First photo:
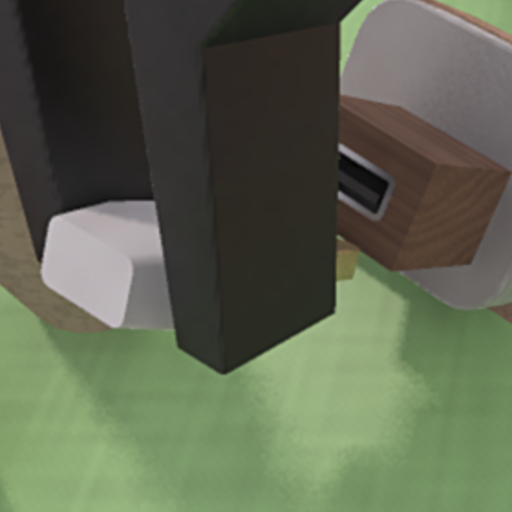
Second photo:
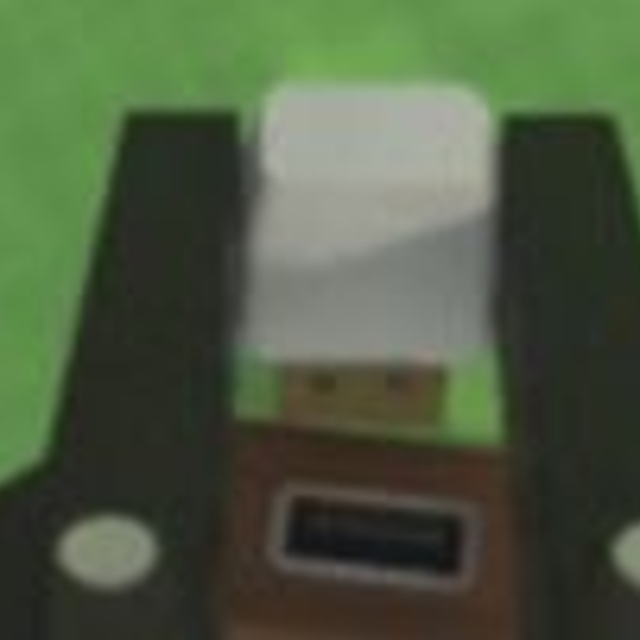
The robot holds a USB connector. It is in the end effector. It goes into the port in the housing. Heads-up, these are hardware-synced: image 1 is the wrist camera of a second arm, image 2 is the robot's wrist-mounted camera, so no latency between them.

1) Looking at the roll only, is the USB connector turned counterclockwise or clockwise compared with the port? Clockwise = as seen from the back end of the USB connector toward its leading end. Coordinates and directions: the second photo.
counterclockwise
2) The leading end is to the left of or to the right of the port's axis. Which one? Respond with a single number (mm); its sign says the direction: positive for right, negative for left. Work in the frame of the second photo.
-2
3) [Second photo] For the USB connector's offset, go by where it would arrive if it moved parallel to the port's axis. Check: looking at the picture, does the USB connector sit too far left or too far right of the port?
Too far left
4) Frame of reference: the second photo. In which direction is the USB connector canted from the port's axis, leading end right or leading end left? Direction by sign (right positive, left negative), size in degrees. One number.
-0.2
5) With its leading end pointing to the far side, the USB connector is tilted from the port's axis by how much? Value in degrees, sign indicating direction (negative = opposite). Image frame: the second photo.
-2.8
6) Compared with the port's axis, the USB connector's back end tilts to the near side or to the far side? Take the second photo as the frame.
far side
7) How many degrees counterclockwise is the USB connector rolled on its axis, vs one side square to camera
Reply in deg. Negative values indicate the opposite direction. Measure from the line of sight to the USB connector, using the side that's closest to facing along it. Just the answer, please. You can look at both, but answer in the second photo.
2.7
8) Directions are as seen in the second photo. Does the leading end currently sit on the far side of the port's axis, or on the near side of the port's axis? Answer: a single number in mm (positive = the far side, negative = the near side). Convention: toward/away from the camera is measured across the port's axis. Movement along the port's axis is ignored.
10
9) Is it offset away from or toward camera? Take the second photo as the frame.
Away
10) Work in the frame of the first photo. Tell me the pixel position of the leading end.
x=325, y=247
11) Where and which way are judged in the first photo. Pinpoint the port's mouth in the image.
x=351, y=178
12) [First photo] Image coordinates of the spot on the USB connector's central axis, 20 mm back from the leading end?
x=188, y=261
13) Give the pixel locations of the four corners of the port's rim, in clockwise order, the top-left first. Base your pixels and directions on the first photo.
x=326, y=141, x=390, y=182, x=376, y=215, x=313, y=174
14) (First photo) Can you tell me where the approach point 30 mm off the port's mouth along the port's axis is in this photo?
x=138, y=163
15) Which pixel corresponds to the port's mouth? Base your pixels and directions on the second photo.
x=374, y=536
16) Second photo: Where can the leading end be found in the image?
x=359, y=399
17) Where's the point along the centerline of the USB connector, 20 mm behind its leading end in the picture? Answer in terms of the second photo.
x=368, y=238
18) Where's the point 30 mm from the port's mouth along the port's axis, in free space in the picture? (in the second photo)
x=388, y=319
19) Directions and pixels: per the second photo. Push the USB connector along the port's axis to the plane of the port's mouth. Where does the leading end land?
x=358, y=414
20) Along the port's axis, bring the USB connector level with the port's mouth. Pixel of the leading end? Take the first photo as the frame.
x=337, y=247
